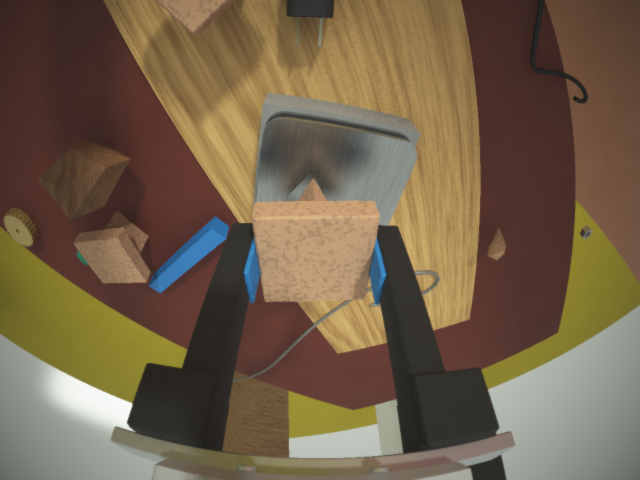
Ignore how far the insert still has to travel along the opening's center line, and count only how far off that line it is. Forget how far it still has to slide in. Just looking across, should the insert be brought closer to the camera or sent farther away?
farther away
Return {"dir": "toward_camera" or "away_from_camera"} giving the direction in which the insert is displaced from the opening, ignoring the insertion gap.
{"dir": "toward_camera"}
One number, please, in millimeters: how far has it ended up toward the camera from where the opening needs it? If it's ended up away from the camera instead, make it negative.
+4.8 mm
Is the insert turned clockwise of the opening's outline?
No.
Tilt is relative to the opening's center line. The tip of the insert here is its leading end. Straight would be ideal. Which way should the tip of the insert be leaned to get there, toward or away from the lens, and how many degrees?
Toward the lens, 5.8°
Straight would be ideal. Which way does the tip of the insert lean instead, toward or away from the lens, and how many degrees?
Away from the lens, 5.8°
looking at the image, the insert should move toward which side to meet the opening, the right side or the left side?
the left side
